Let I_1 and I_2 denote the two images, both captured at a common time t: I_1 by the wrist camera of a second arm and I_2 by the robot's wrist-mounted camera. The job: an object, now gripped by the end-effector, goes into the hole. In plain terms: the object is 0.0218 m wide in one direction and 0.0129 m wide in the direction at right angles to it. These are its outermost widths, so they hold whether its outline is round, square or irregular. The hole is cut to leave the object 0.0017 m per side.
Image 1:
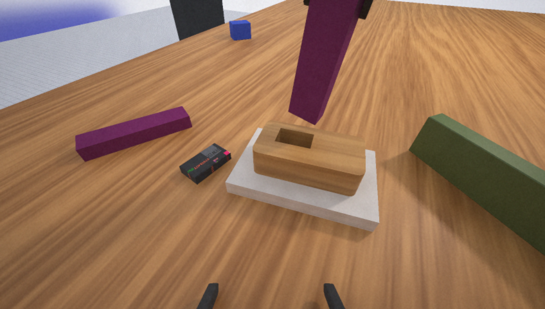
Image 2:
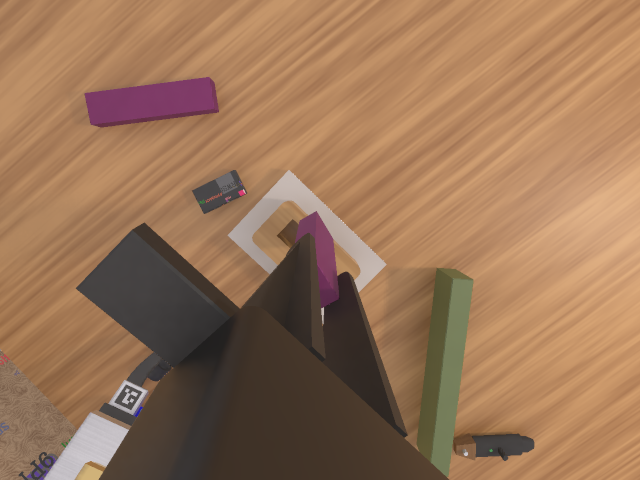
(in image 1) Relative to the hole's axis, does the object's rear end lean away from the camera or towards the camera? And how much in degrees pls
Towards, 8 deg

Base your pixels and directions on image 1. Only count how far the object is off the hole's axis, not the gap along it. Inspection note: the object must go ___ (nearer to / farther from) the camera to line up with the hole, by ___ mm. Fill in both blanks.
Nearer to, 14.4 mm

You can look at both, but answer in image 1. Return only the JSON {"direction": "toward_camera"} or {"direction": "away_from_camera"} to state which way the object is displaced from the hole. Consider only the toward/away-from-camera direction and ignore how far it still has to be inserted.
{"direction": "away_from_camera"}

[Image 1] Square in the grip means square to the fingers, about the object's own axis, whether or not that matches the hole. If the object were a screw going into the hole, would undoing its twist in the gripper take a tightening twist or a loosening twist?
It would take a loosening twist of 13 degrees.

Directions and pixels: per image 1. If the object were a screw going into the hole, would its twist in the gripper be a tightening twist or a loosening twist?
It would be a tightening twist of 13 degrees.

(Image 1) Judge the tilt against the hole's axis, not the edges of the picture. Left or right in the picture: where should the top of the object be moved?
Left

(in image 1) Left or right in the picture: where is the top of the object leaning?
Right

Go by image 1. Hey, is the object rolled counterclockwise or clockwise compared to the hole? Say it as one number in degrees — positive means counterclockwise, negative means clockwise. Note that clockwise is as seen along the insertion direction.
-16

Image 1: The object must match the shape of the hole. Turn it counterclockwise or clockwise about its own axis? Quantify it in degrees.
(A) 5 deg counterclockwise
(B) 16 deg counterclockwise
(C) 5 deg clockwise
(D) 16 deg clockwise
B
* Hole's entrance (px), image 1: (294, 137)
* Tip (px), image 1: (305, 114)
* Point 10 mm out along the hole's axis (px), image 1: (296, 126)
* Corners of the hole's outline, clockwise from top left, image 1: (280, 127), (314, 134), (310, 148), (274, 141)
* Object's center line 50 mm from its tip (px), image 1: (325, 43)
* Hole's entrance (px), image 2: (297, 239)
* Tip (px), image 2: (316, 229)
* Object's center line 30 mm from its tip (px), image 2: (316, 243)
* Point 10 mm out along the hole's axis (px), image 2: (297, 241)
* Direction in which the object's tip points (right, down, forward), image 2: [0.00, -0.30, 0.95]
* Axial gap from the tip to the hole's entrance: 11.2 mm
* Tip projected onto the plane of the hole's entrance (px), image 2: (316, 227)
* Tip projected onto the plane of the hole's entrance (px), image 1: (303, 126)

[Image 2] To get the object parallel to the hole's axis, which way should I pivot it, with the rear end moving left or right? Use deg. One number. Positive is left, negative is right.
0

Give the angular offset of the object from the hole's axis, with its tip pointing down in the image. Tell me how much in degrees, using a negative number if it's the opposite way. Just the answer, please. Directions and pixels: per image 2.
-10

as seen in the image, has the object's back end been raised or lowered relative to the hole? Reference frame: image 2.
it's been lowered.

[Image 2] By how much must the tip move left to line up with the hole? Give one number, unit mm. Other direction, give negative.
12.8

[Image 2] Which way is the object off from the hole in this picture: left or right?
right
